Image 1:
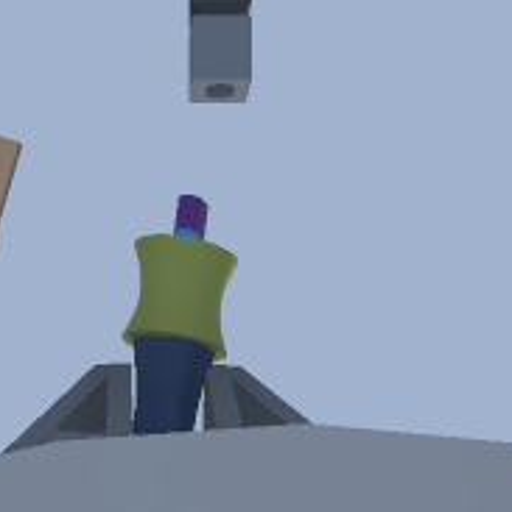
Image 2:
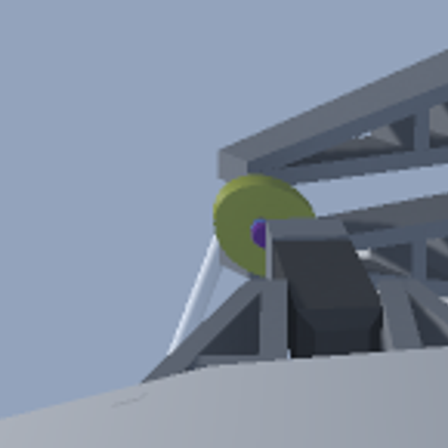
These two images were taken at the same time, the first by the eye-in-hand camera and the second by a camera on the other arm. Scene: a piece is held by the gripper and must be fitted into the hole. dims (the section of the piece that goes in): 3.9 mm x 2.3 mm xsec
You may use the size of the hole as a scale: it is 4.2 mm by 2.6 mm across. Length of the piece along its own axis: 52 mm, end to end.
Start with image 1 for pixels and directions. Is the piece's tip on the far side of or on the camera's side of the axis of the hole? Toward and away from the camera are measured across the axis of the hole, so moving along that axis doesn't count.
Far side
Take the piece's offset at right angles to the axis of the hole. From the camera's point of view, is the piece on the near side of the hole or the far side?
The far side.
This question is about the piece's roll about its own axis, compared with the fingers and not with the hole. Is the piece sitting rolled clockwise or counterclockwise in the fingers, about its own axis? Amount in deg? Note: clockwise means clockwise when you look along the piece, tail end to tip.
Counterclockwise, 27°
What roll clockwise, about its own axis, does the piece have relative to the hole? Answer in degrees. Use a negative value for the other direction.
-27
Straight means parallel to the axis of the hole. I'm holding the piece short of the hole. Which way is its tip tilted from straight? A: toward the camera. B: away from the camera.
B
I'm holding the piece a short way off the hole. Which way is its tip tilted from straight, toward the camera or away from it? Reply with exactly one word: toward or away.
away
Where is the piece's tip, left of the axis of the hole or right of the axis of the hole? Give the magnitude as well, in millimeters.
Left, 2.5 mm
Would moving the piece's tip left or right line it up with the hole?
Right
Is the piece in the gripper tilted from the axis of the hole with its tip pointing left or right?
Right
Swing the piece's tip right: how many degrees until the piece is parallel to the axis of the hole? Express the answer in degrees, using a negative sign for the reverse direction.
-7
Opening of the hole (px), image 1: [219, 91]
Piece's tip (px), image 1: [193, 200]
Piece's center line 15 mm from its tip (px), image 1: [173, 350]
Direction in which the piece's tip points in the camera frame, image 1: [0.13, -0.96, 0.24]
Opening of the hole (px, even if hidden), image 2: [302, 246]
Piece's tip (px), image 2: [270, 240]
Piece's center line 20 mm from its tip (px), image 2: [263, 212]
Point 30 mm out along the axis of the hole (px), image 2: [273, 172]
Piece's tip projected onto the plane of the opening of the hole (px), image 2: [280, 269]
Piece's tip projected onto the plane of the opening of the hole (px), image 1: [194, 98]
